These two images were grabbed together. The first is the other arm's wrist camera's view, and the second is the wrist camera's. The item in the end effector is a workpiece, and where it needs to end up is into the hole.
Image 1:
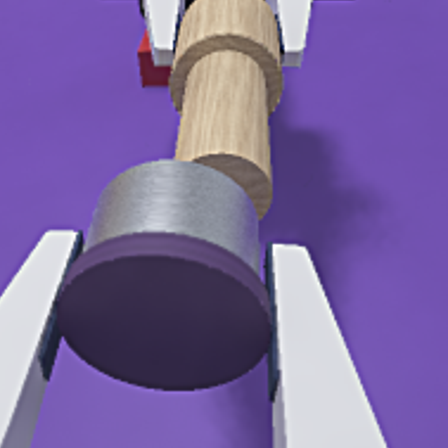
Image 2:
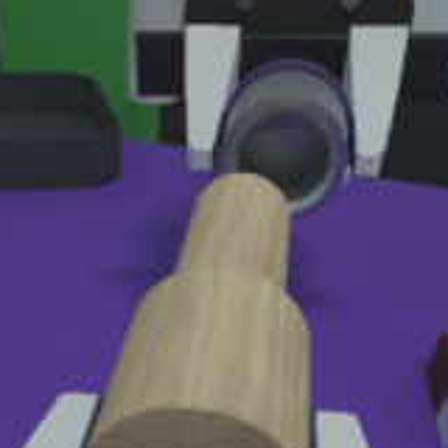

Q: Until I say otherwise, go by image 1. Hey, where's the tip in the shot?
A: (220, 195)
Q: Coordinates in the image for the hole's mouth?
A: (175, 227)
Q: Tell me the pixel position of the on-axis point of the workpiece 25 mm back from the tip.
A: (223, 134)
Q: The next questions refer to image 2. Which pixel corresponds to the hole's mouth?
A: (282, 162)
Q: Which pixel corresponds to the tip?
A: (240, 220)
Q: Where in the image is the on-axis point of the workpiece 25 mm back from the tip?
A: (230, 274)
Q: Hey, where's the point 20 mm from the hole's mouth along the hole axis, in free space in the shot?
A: (279, 197)
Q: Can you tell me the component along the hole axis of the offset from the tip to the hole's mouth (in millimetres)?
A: 18.7
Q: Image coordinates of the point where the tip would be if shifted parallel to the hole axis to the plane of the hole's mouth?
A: (246, 186)
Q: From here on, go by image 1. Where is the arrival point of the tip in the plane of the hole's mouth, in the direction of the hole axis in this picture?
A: (217, 254)
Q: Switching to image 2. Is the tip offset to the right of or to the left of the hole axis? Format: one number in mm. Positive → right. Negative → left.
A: -8.0
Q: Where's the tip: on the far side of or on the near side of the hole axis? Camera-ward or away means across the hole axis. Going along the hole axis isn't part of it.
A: Far side
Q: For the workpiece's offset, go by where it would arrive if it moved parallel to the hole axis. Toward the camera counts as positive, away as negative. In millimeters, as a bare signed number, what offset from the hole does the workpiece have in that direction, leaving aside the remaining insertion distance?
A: -7.0
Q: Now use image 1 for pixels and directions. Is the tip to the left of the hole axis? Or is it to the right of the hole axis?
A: Right
